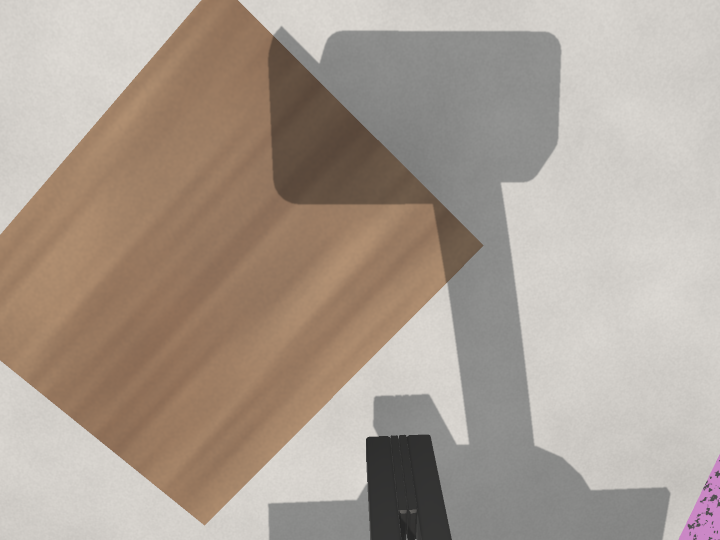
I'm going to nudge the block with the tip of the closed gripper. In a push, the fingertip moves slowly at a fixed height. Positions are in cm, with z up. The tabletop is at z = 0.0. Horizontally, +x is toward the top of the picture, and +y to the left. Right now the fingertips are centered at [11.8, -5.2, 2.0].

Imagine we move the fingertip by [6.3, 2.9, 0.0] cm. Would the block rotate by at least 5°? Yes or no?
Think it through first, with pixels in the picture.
The push goes from [397, 448] to [272, 189].
In the picture, it goes mostly up.
The center of mass is at [237, 260].
The push's line passes right of the center of mass.
Pushing up, right of the center of mass, turns it counterclockwise.
Answer: Yes

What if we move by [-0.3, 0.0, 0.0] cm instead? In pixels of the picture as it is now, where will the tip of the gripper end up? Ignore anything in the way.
[397, 459]

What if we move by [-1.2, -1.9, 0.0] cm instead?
[474, 493]
